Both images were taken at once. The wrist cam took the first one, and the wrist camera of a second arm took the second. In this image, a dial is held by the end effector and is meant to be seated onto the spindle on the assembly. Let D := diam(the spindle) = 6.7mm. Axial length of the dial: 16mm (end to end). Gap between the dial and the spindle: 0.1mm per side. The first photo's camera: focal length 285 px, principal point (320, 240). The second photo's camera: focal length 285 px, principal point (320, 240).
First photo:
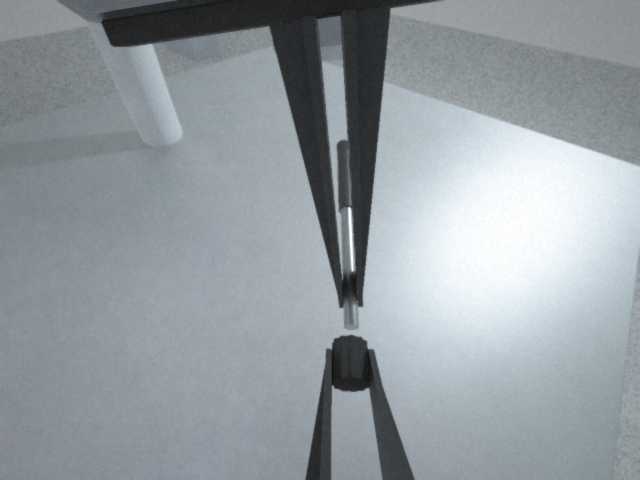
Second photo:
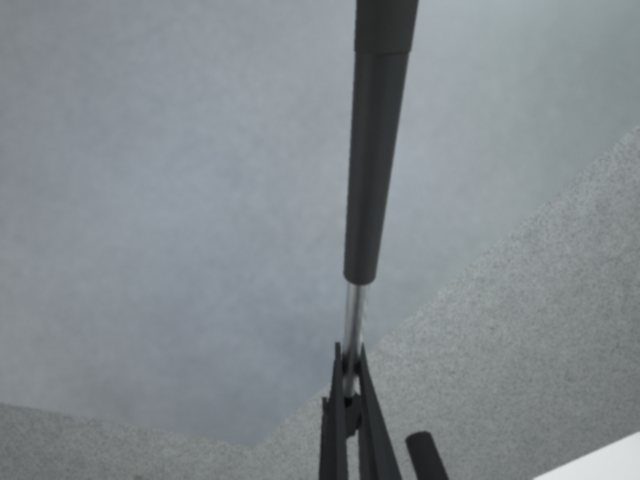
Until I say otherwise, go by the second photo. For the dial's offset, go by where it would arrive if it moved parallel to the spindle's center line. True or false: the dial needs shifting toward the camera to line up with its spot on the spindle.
False

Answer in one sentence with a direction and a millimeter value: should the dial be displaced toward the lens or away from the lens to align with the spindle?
It should be displaced 1.4 mm away from the lens.

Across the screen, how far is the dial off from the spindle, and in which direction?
0.8 mm to the left

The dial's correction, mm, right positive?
0.8 mm

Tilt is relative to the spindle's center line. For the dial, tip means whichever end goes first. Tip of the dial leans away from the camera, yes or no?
Yes

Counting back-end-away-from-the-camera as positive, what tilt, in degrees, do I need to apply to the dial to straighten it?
10.7 degrees
